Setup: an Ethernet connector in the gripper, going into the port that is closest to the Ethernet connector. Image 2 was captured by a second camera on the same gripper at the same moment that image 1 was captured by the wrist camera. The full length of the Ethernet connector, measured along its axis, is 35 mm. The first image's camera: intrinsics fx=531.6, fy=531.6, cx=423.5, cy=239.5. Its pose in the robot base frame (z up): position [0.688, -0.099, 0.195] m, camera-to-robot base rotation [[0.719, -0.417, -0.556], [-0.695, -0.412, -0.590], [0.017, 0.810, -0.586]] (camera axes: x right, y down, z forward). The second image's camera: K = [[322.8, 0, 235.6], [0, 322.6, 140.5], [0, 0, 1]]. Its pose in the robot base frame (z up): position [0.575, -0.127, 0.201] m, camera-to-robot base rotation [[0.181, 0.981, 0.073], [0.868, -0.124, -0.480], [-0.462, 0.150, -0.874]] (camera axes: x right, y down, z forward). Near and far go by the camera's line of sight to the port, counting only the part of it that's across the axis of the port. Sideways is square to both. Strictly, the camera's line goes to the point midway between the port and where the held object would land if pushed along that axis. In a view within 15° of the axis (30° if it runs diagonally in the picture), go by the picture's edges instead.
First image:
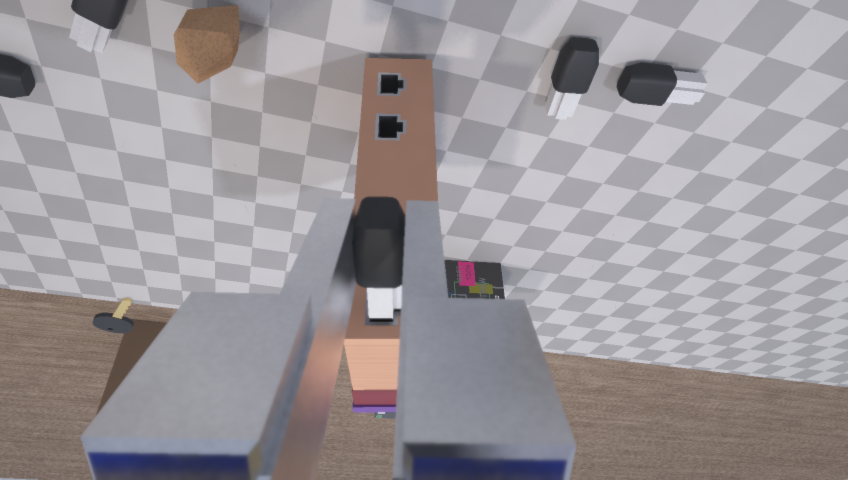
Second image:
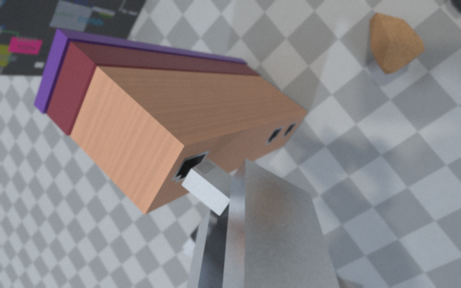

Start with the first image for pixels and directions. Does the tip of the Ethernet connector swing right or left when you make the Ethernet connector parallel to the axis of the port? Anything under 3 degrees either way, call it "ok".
ok
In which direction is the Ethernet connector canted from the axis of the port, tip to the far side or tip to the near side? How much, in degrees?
near side, 8 degrees
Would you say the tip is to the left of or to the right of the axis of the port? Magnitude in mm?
0.0 mm
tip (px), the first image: [382, 301]
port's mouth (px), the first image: [382, 303]
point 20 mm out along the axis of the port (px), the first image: [380, 265]
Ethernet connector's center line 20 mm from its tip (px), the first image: [380, 254]
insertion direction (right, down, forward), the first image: [-0.04, 0.59, 0.81]
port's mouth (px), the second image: [191, 165]
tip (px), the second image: [195, 170]
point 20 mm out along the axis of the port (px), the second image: [237, 208]
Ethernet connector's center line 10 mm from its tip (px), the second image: [220, 190]
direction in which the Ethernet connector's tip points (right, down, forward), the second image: [-0.79, -0.60, 0.16]
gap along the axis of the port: 2.4 mm
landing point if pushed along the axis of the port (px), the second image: [189, 165]
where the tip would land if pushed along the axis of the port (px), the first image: [382, 305]
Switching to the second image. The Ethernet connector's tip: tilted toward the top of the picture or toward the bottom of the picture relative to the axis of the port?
down
